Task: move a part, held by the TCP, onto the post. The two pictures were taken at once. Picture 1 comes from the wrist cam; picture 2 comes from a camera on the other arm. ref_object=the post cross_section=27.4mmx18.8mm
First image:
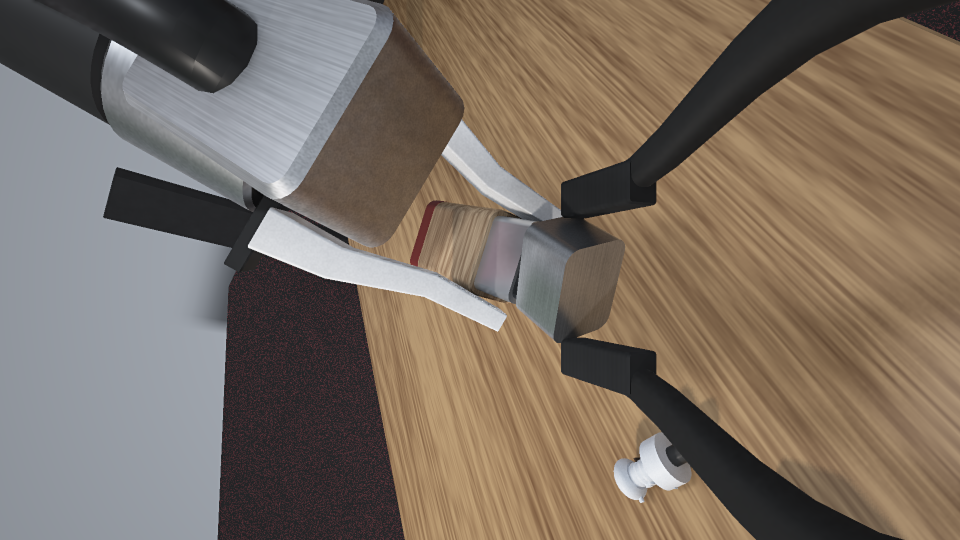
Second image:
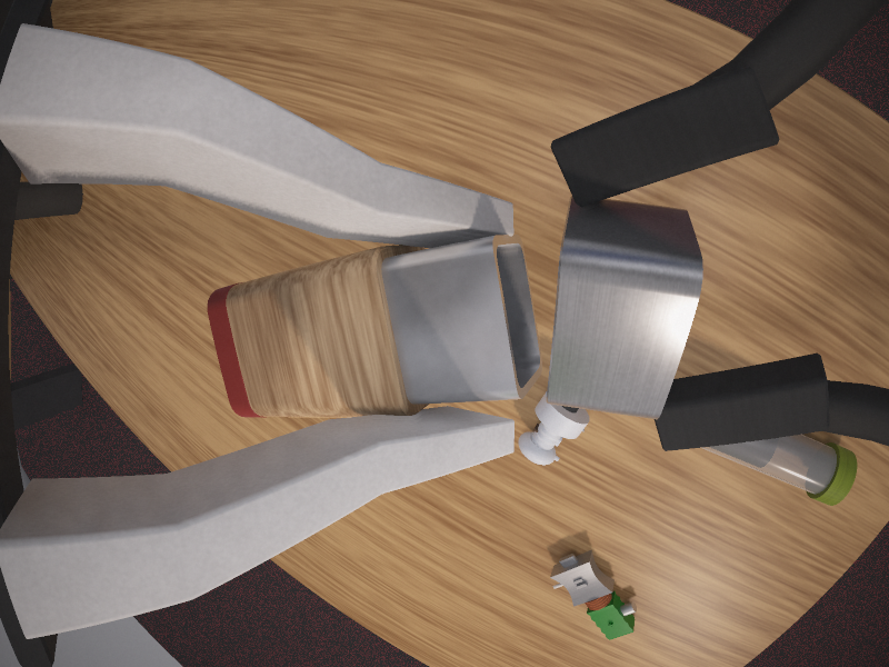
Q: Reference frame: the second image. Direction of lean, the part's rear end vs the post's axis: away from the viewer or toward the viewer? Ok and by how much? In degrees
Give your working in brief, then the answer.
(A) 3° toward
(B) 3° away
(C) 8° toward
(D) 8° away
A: If it were straight, the part would be seen about 79° from end-on
It's seen about 87° from end-on
Its rear end leans 87 - 79 = 8° away from the viewer, so its leading end points toward the viewer
Final answer: D
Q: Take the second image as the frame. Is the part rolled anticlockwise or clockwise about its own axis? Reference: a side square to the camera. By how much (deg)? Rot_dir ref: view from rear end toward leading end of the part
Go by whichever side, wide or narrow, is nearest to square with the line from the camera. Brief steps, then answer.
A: Across its leading end, its midline runs from (553, 368) to (566, 214)
Square to the camera, that would run from (547, 393) to (569, 207)
So it's rolled about 36° anticlockwise
Final answer: 36° anticlockwise
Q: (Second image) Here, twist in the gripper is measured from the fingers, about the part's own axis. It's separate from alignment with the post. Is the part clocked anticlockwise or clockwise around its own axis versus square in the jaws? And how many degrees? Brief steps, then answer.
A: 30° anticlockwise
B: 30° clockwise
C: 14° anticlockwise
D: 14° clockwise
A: Across its leading end, its midline runs from (553, 368) to (566, 214)
Square in the fingers, that would run from (550, 381) to (568, 206)
So it's rolled about 14° anticlockwise
Final answer: C
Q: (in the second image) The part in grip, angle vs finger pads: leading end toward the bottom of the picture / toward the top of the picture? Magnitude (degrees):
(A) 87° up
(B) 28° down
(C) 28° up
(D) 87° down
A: C
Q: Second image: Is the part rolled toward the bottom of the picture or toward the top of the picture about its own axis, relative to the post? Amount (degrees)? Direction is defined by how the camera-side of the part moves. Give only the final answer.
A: 27° down
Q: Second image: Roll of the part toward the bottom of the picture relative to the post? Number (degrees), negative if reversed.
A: +27
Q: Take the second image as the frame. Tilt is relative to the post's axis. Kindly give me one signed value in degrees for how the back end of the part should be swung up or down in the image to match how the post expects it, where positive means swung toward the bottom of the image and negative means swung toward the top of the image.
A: -14°
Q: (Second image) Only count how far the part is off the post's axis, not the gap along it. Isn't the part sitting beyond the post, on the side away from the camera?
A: No
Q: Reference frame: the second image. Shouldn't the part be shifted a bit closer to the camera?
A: No
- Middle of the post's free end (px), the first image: (540, 267)
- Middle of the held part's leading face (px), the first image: (547, 263)
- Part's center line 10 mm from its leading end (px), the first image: (568, 278)
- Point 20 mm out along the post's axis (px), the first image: (583, 279)
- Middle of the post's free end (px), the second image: (520, 311)
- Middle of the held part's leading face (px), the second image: (560, 300)
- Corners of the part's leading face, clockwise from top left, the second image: (571, 186), (560, 331), (544, 413), (559, 251)
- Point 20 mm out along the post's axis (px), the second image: (634, 297)
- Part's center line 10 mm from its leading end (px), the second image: (621, 308)
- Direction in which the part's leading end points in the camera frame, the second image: [-0.95, -0.13, 0.28]
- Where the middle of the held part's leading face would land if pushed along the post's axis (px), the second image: (511, 306)
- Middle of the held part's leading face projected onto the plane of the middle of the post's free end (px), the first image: (531, 259)
